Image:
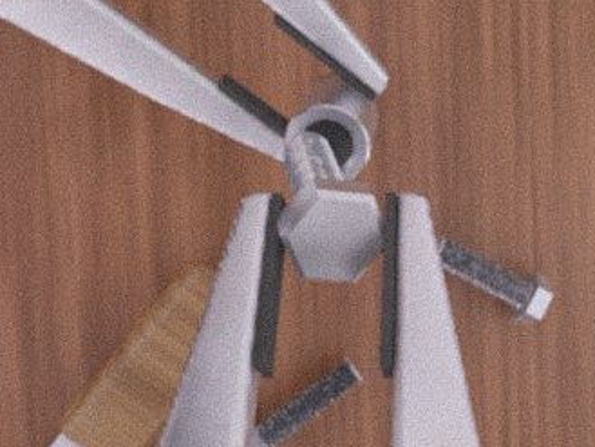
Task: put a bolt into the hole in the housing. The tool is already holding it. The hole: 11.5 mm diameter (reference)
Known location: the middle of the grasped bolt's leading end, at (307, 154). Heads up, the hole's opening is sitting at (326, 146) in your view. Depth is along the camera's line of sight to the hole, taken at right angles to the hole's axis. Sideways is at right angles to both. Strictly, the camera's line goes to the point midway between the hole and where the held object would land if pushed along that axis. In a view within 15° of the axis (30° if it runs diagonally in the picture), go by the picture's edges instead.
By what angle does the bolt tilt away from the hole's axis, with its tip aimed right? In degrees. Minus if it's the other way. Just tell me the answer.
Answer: -14

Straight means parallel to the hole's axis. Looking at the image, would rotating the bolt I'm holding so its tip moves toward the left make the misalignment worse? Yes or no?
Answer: Yes

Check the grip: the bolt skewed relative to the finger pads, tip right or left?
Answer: Left

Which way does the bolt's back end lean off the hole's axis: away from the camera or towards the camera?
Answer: Towards

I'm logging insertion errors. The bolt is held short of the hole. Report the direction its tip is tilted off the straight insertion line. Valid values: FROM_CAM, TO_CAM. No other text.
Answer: FROM_CAM

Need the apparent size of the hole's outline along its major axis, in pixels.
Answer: 54

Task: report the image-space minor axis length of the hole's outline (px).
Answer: 50

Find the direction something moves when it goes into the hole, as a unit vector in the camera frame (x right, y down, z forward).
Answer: [0.01, -0.40, 0.92]

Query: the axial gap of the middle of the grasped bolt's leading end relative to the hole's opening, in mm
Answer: 7

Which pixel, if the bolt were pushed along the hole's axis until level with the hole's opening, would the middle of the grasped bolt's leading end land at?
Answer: (311, 143)

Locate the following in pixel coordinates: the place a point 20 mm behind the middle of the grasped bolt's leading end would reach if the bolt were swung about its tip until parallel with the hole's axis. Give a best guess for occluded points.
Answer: (290, 192)

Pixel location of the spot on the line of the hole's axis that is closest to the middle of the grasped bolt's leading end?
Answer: (322, 157)
